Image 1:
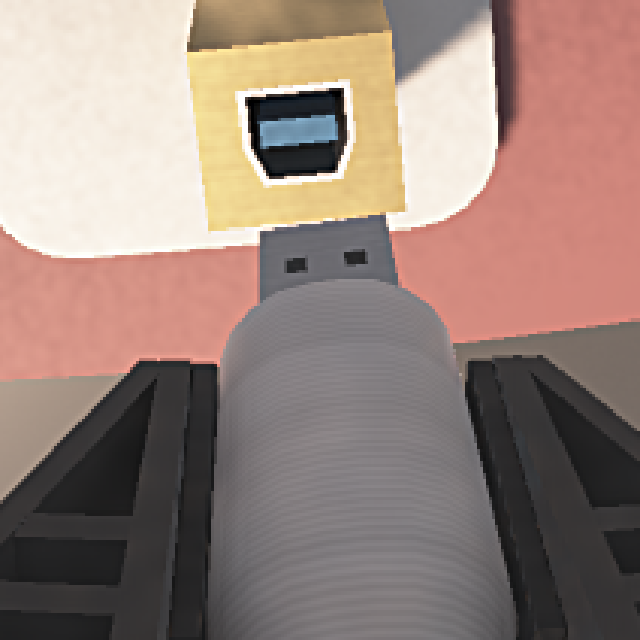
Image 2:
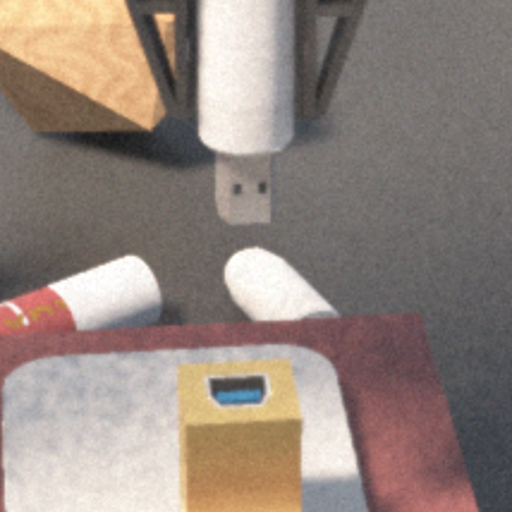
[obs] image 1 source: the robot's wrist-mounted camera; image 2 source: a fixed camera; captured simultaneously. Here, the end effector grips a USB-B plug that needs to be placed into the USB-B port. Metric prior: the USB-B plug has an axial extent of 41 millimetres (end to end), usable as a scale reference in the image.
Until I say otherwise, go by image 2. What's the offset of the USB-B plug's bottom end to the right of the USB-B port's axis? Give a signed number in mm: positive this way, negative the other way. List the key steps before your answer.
Tip at x=246, y=211, USB-B port at x=238, y=391
Gap along the axis ≈ 28.9 mm
Pushed straight in, it lands at x=247, y=384
Its miss has a component of 9.2 px to the right
Scale that way ≈ 6.85 px/mm
Offset = 9.2 / 6.85 = 1.3 mm
So: 1.3
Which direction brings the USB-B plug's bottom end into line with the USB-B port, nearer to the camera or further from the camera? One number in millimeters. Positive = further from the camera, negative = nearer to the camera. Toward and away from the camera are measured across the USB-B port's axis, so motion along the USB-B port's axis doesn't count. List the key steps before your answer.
Image 2: tip at x=246, y=211, USB-B port at x=238, y=391
Image 1: tip at x=329, y=271, USB-B port at x=298, y=134
Let g be the gap along the axis, d the offset away from image 2's camera, and s the offset to the right in image 2
s ≈ 1.3 mm
In image 2 it looks 25.2 mm out along the axis: 0.84 g + 0.55 d = 25.2
In image 1 it looks 8.8 mm out along the axis: 0.36 g - 0.93 d + 0.05 s = 8.8
Solving: g = 28.8 mm, d = 1.8 mm
So: -1.8
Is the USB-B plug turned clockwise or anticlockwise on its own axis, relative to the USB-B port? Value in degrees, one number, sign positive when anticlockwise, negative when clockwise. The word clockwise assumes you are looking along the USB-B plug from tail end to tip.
2
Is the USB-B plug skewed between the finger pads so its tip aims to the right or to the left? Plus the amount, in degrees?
0°
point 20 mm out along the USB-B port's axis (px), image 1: x=304, y=238
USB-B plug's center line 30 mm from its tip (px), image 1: x=356, y=575
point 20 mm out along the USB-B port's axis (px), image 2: x=237, y=273
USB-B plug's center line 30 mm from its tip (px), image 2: x=245, y=16
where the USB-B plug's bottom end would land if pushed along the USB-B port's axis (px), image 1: x=314, y=113
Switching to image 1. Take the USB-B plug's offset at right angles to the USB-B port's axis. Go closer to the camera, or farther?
Farther.
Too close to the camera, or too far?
Too close.
